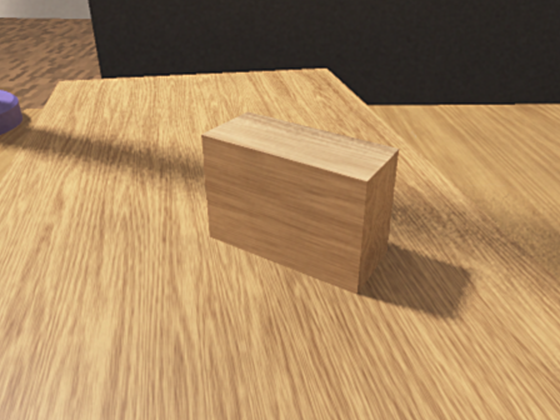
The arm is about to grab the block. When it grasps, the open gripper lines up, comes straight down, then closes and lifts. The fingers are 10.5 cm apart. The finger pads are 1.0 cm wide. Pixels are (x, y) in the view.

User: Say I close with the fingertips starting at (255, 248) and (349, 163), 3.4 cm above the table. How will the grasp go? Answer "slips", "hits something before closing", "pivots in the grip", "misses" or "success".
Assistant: success
